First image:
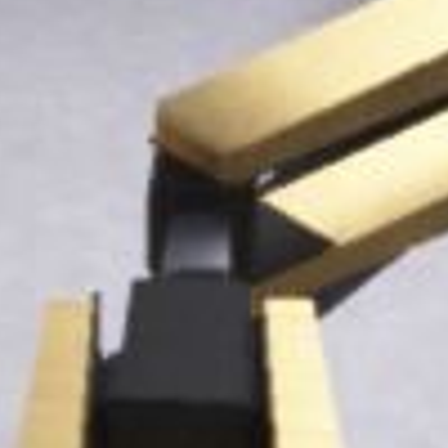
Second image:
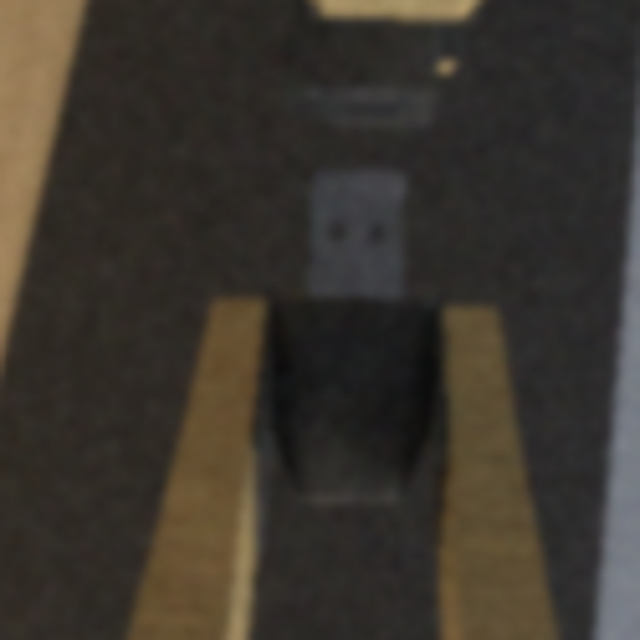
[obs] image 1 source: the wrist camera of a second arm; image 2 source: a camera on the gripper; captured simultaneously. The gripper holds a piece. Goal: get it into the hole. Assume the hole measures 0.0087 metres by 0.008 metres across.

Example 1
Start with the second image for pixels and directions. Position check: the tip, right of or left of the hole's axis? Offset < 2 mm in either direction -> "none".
none
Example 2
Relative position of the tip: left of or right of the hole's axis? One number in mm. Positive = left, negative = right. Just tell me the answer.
0
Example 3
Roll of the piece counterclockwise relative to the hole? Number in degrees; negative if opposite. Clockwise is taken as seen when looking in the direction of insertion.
0
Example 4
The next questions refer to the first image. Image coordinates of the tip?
(194, 296)
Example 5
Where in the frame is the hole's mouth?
(190, 331)
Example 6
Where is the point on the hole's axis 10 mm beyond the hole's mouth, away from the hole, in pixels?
(196, 280)
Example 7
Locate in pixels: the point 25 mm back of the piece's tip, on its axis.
(206, 184)
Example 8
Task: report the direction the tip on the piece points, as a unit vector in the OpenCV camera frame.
[-0.07, 0.60, -0.80]
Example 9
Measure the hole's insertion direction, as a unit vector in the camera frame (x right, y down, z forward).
[-0.07, 0.60, -0.80]
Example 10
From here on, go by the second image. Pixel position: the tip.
(359, 178)
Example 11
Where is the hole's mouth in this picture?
(361, 106)
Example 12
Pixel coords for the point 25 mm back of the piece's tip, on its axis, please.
(350, 451)
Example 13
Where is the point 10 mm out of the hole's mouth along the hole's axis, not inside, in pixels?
(357, 213)
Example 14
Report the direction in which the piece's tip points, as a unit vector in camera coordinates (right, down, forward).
[0.03, -0.99, 0.13]
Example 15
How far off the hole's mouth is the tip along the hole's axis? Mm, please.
7 mm
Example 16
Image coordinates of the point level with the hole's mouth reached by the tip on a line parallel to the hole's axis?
(361, 106)
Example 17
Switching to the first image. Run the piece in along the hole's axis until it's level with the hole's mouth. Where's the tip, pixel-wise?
(190, 331)
